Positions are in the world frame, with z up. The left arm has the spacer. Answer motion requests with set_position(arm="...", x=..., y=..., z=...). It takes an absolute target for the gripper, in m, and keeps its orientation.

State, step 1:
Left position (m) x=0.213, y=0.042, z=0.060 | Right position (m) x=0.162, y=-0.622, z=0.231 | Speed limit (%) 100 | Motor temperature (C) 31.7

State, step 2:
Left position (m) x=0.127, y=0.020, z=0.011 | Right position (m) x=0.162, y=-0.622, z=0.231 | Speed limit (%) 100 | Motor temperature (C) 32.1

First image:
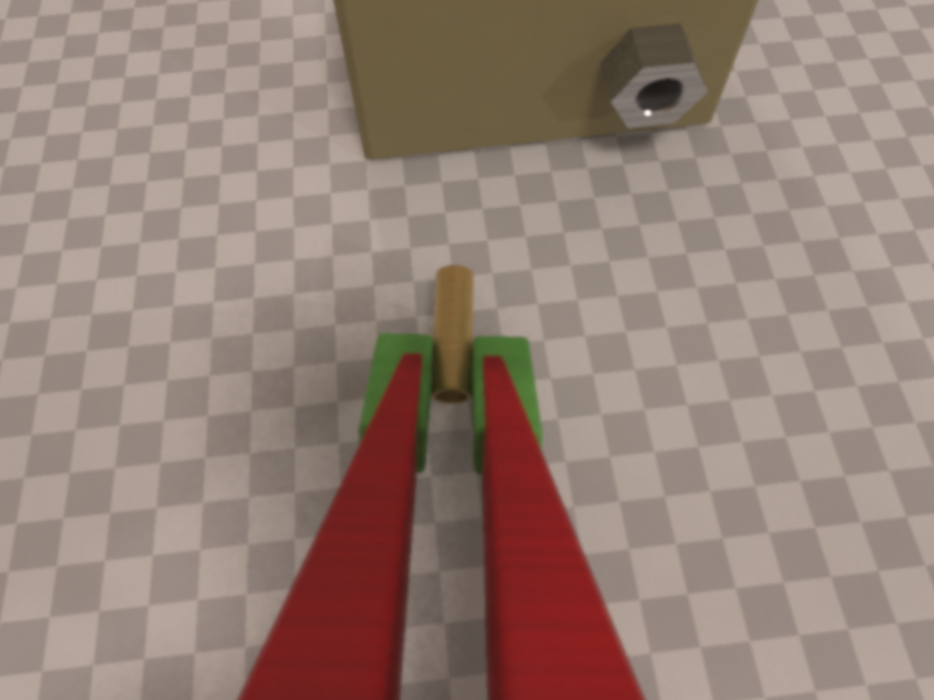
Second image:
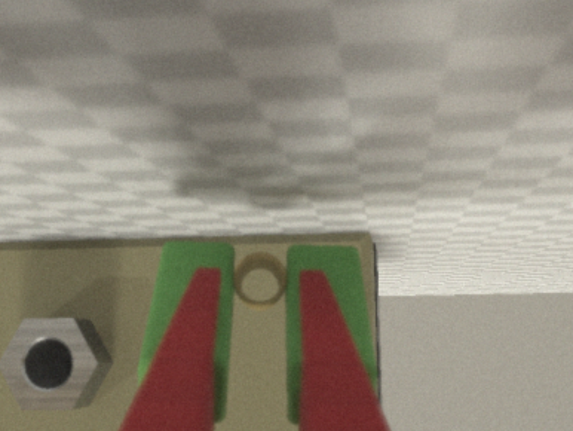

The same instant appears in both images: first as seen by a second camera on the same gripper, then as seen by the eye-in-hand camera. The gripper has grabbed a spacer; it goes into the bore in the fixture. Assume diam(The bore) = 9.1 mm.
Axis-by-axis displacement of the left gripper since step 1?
x=-0.086, y=-0.022, z=-0.049
